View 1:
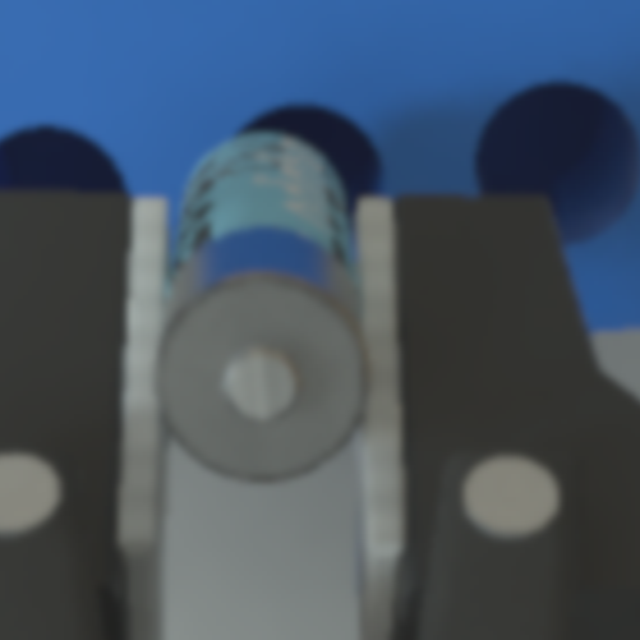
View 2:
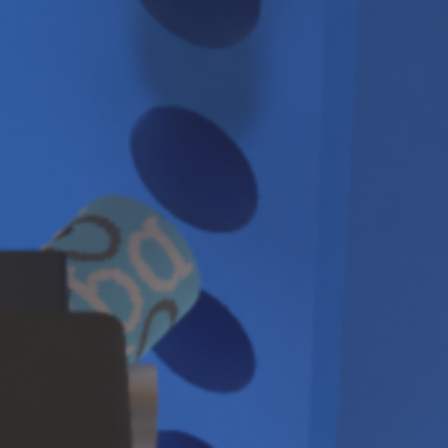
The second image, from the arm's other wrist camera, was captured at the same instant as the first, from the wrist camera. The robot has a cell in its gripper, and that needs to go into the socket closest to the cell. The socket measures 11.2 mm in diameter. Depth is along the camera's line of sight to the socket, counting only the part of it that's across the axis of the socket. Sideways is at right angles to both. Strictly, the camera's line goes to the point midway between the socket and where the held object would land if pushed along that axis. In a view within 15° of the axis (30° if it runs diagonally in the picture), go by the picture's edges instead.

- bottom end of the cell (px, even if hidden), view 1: (263, 213)
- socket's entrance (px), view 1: (301, 185)
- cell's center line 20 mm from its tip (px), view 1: (262, 277)
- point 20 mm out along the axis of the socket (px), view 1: (300, 244)
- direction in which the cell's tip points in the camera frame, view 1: [0.00, -0.19, 0.98]
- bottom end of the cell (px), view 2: (142, 252)
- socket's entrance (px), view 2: (193, 170)
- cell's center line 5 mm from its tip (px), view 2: (102, 291)
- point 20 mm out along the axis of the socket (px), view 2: (30, 330)
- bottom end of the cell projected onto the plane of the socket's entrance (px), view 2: (197, 197)
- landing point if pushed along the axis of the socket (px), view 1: (265, 194)
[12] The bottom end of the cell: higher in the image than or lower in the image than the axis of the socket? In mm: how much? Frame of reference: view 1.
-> lower, 0.6 mm
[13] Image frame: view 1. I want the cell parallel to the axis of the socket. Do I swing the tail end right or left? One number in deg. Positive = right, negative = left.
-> -0.9
